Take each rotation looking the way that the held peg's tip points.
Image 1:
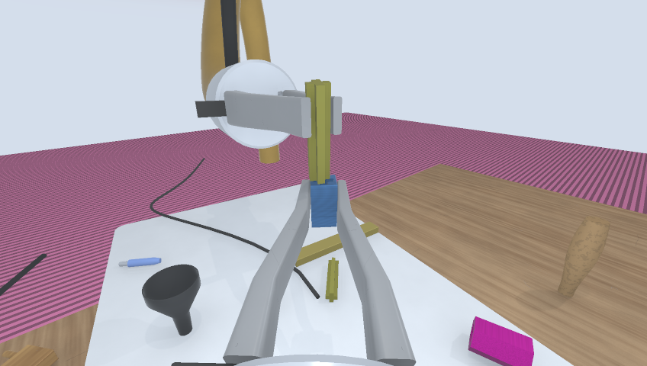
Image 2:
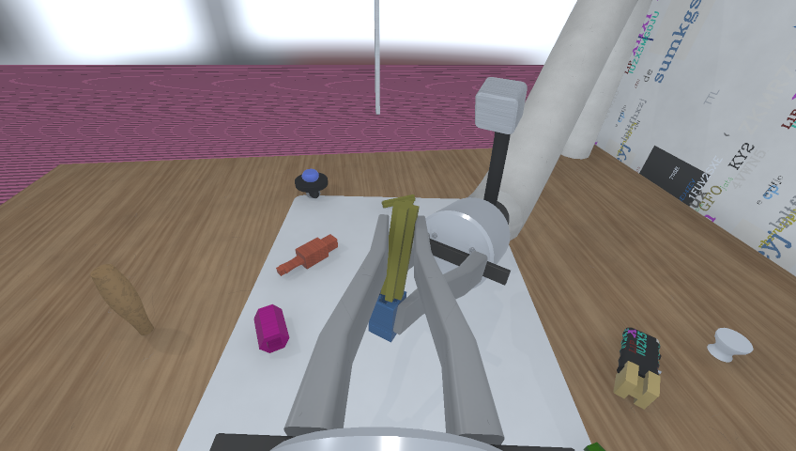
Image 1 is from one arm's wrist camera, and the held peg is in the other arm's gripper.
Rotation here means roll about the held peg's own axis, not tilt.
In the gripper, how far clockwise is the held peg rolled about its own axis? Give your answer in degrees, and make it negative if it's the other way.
16
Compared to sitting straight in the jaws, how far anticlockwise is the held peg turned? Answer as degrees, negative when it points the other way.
-16
